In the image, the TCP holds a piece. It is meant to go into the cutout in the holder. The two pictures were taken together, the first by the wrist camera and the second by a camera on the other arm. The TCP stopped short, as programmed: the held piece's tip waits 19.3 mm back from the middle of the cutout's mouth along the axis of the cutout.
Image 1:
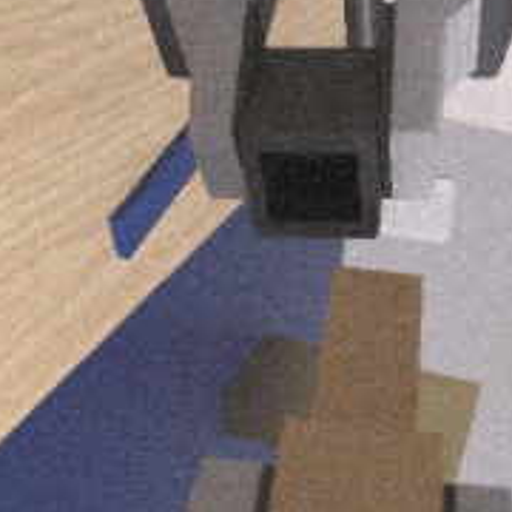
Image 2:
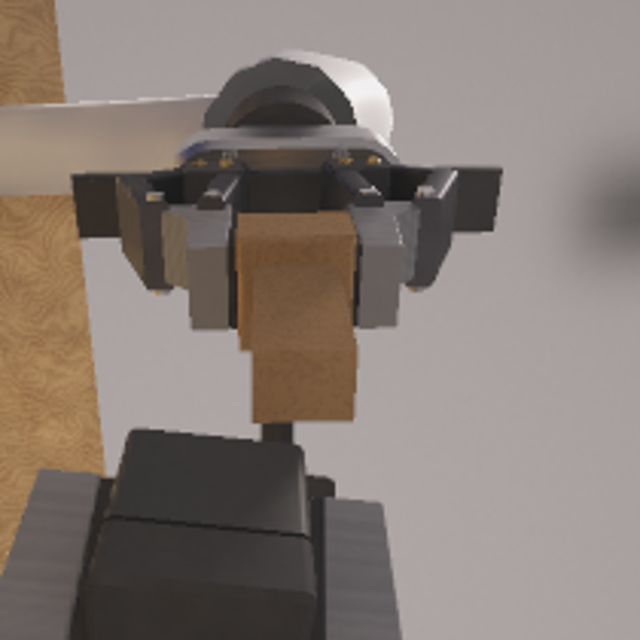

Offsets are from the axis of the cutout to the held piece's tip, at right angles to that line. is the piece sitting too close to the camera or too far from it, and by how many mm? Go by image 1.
too far from the camera, 9.5 mm
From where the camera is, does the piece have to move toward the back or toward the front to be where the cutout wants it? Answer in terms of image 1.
front
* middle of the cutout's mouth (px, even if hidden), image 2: (211, 499)
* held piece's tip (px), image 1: (376, 297)
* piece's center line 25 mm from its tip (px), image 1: (368, 380)
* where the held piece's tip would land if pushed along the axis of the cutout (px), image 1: (381, 243)
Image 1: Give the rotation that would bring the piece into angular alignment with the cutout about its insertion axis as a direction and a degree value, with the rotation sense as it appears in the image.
anticlockwise 7 deg
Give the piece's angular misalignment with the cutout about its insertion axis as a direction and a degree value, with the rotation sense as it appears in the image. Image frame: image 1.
clockwise 7 deg
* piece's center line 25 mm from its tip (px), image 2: (298, 335)
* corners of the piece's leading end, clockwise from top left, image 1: (333, 265), (423, 275), (415, 328), (331, 319)
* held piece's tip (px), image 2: (303, 387)
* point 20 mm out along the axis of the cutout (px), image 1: (301, 245)
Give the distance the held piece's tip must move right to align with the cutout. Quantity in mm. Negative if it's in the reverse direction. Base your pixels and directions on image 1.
-16.3
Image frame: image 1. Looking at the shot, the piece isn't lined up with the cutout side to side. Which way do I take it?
Left
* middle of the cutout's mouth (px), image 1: (311, 188)
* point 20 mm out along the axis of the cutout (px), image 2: (216, 442)
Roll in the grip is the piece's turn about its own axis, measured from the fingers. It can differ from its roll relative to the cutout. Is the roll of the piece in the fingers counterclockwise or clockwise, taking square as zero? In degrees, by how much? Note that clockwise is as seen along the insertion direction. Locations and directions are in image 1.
0°
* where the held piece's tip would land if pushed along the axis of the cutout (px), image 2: (308, 438)
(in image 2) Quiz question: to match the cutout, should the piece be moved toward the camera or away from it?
Away from it
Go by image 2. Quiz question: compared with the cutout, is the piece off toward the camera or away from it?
Toward it
